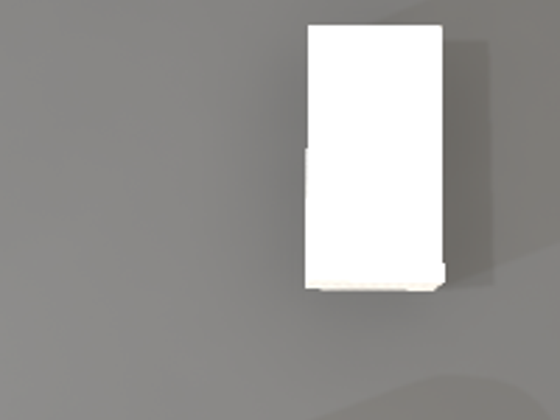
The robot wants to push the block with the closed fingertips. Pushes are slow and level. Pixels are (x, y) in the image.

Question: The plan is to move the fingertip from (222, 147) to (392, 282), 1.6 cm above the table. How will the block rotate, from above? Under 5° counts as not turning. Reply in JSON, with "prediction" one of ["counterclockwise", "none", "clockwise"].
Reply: {"prediction": "counterclockwise"}
